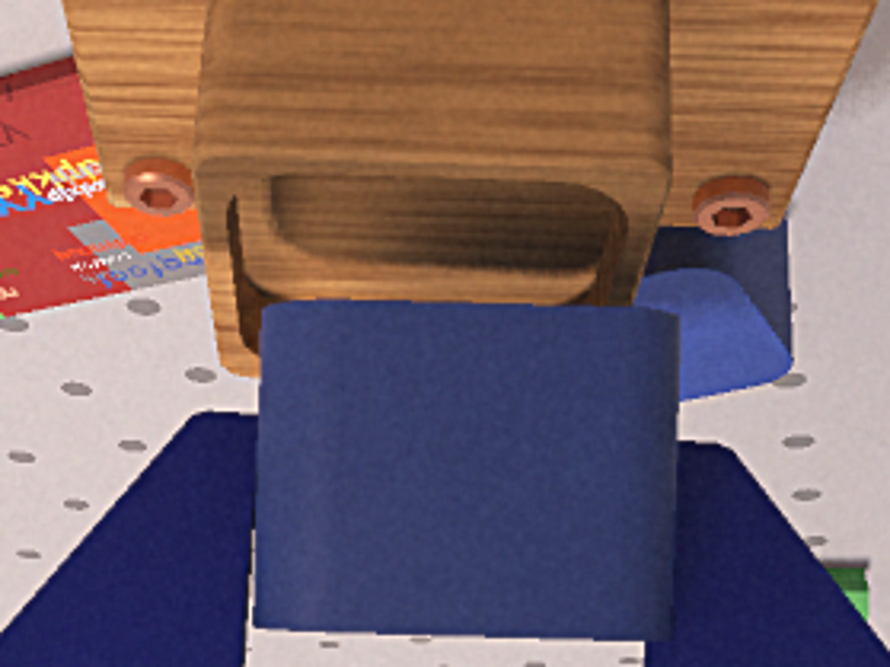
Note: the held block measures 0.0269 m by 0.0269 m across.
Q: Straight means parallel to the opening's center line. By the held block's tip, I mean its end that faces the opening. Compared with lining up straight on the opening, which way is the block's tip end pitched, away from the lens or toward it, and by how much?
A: Toward the lens, 21°

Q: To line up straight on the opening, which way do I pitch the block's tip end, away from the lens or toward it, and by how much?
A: Away from the lens, 21°

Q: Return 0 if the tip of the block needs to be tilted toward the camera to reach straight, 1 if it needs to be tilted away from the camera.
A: 1

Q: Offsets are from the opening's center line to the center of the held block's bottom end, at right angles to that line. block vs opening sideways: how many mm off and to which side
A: 2.8 mm, right

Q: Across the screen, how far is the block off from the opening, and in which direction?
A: 2.8 mm to the right

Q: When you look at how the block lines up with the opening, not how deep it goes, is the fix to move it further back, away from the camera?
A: Yes
